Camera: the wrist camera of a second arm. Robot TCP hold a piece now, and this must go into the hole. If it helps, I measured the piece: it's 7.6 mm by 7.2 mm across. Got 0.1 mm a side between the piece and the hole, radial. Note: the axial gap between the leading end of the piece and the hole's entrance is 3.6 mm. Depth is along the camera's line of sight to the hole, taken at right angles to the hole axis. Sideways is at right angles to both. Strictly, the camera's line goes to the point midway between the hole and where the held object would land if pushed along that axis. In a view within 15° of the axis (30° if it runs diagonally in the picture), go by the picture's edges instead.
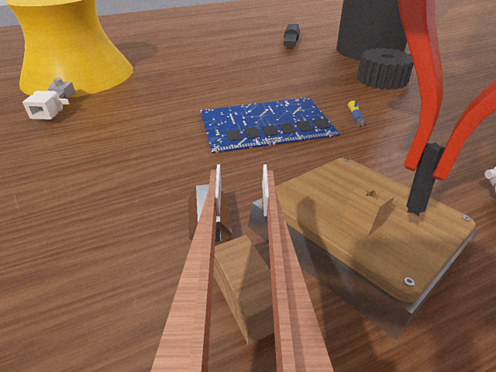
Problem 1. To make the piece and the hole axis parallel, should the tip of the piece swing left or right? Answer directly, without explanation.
Left
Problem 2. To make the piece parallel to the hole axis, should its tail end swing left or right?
Right
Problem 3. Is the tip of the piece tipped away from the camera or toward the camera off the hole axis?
Away
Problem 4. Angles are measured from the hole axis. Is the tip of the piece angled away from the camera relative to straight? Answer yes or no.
yes
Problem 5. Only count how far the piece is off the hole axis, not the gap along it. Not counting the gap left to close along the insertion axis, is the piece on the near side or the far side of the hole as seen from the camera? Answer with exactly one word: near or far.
near
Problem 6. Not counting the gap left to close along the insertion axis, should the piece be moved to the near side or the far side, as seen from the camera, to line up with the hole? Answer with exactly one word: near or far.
far
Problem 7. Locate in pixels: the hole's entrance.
x=372, y=194
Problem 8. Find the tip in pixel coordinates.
x=414, y=210
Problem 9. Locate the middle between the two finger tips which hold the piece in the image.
x=425, y=169
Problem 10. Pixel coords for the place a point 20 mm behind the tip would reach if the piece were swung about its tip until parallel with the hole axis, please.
x=433, y=169
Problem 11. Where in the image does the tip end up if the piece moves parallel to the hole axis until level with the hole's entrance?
x=411, y=217
